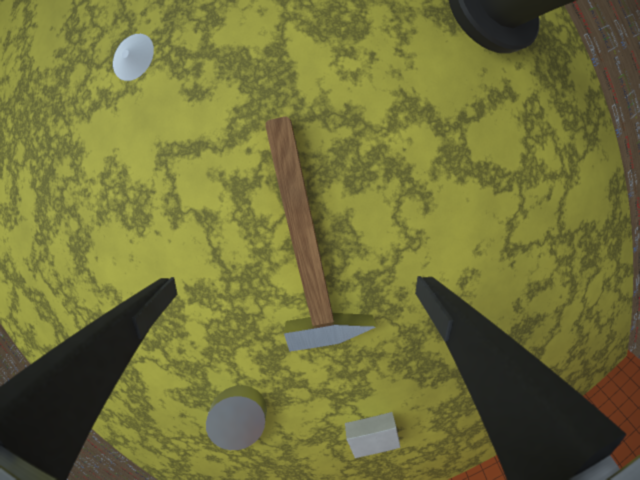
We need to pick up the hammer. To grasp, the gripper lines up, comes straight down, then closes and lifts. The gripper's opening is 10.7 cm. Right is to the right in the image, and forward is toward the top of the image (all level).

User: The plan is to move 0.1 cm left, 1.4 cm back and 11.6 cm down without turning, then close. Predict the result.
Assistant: It swings in the fingers, since they grip too far from its center of mass.

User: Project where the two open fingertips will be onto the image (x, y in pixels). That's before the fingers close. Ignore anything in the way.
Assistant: [237, 238] and [369, 236]
